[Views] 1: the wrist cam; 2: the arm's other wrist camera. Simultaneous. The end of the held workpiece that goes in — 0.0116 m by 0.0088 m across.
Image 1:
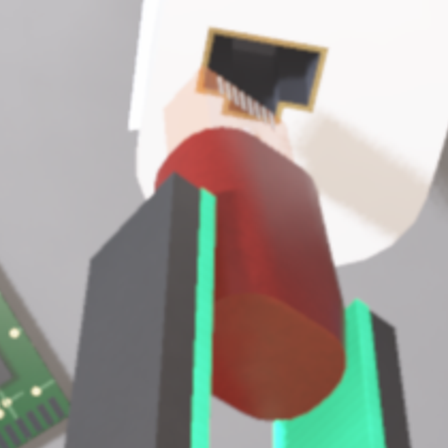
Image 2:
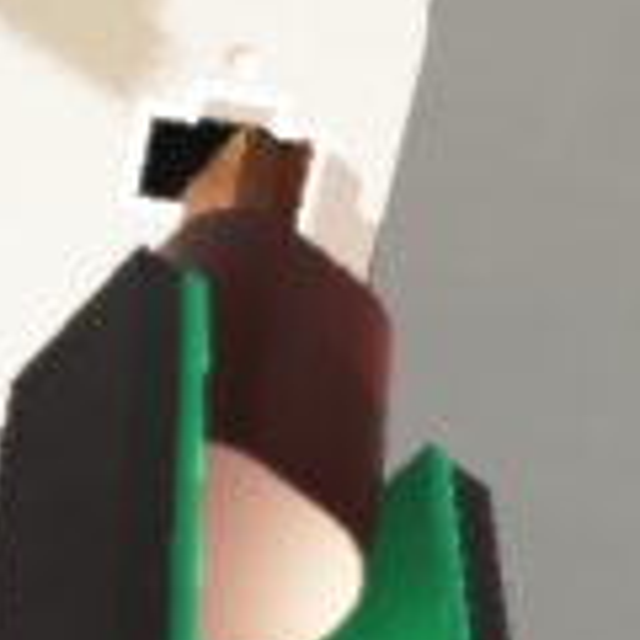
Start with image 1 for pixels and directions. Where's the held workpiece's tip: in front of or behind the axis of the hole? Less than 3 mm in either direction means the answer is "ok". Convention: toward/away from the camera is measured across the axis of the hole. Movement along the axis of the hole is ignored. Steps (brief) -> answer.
Image 1: tip at (224, 114), hole at (261, 70)
Image 2: tip at (282, 206), hole at (224, 169)
Let g be the gap along the axis, d the offset away from image 1's camera, and s the offset to the right in image 1
s ≈ -4.0 mm
In image 1 it looks 4.6 mm out along the axis: 0.47 g + 0.88 d + 0.02 s = 4.6
In image 2 it looks 2.4 mm out along the axis: 0.46 g - 0.89 d + 0.01 s = 2.4
Solving: g = 7.7 mm, d = 1.2 mm
Answer: ok
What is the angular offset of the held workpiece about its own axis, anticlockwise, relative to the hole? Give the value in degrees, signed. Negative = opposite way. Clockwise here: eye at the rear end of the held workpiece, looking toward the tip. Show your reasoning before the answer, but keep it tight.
Across its tip, its midline runs from (198, 142) to (251, 85)
Matched to the hole, that would run from (216, 149) to (232, 78)
So it's rolled about 29° clockwise
Answer: -29
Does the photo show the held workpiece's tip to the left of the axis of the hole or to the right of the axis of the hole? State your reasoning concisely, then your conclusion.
Tip at (224, 114), hole at (261, 70)
Gap along the axis ≈ 7.7 mm
Pushed straight in, it lands at (225, 79)
Its miss has a component of 36.1 px to the left
Scale that way ≈ 9.12 px/mm
Offset = 36.1 / 9.12 = 4.0 mm
Answer: left
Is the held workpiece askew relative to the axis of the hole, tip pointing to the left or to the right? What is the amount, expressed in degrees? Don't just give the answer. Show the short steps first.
Tip at (224, 114)
30 mm back along its center line: (250, 281)
If it were straight, that would be at (220, 277)
The difference has a component of 29.6 px to the right
At about 10.98 px/mm, that's 29.6 / 10.98 = 2.7 mm
Its rear end leans asin(2.7 / 30) = 5° that way, so its tip points to the left
Answer: left, 5 deg
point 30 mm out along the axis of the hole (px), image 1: (263, 219)
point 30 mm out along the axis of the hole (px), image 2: (223, 397)
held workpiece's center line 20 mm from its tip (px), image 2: (258, 355)
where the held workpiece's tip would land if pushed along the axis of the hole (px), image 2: (280, 154)
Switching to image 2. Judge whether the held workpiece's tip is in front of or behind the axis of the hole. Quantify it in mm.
in front, 1.2 mm
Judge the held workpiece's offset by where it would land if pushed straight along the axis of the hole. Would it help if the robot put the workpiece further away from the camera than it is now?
Yes
